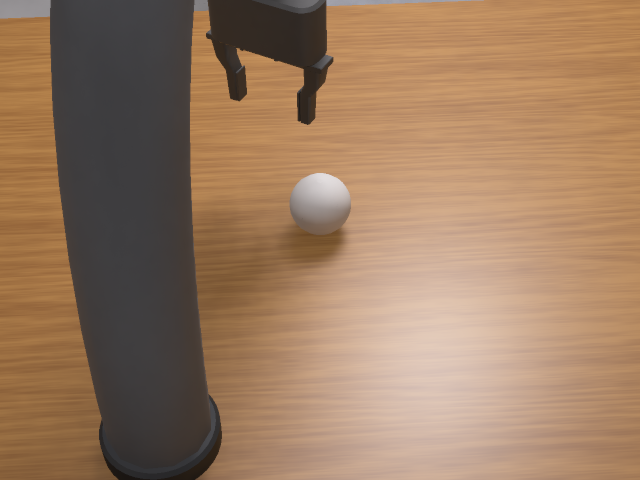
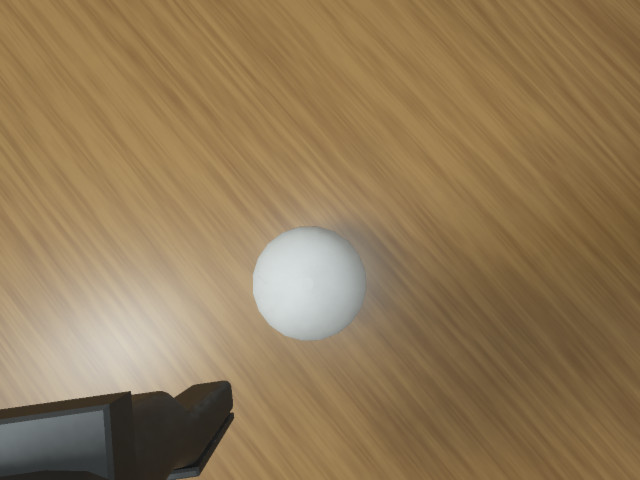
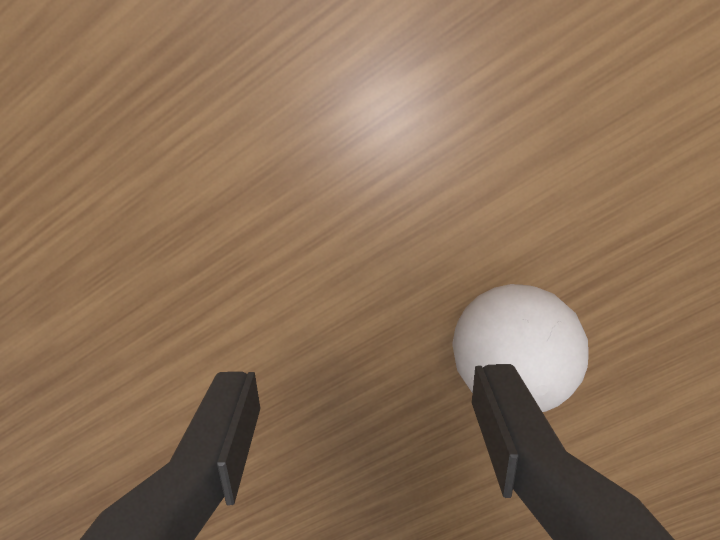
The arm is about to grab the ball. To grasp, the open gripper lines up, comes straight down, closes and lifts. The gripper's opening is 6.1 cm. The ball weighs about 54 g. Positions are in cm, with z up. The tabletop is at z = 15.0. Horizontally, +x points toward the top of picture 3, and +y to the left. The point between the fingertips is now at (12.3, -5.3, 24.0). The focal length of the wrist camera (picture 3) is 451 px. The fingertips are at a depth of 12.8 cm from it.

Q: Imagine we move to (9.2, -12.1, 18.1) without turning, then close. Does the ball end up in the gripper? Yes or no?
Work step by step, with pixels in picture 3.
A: Open fingertips: (449, 354) and (590, 350)
Their height above the table: 3.1 cm
Way in: clear.
The fingers overlap it by 2.5 cm from their tips.
Width at the pads: 5.4 cm
Once gripped, the pads press on it about 10° from head-on.
Weight: about 54 g
Center of mass: (517, 347), 0.1 cm horizontally from the middle of where it's gripped
The pads can hold that.
Answer: Yes

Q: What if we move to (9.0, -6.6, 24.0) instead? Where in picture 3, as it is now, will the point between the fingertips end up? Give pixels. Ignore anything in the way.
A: (406, 470)

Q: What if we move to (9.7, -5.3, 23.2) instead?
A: (362, 431)
